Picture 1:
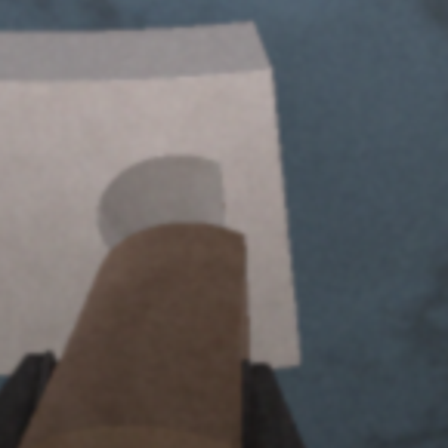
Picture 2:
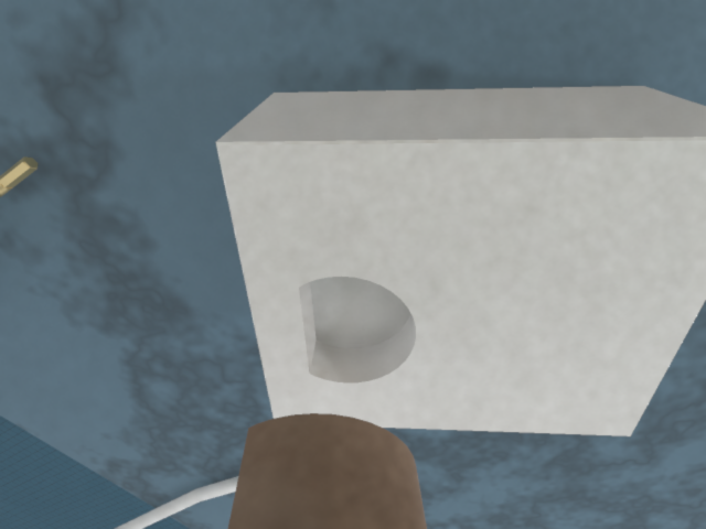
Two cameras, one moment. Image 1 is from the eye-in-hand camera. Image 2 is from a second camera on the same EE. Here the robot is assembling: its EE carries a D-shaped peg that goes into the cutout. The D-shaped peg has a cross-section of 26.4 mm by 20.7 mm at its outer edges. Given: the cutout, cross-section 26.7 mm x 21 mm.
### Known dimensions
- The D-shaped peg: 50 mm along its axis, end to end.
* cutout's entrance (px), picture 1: [179, 219]
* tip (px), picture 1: [192, 294]
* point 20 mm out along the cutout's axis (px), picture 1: [179, 271]
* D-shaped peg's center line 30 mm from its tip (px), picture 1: [170, 409]
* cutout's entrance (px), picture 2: [344, 334]
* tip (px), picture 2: [316, 478]
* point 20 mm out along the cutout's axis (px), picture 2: [334, 427]
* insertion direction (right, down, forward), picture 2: [0.06, -0.54, 0.84]
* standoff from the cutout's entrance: 28 mm
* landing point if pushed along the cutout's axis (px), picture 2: [336, 333]
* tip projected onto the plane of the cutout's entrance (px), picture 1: [189, 219]
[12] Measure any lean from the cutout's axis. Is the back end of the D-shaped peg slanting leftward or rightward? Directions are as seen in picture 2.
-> It slants rightward.
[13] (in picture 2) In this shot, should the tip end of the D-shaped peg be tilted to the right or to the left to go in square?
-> It should be tilted to the right.
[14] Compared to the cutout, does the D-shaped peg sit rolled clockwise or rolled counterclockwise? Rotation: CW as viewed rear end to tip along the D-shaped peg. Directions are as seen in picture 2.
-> clockwise
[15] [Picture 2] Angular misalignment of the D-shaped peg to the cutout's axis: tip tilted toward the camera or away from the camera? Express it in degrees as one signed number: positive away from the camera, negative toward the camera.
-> 1
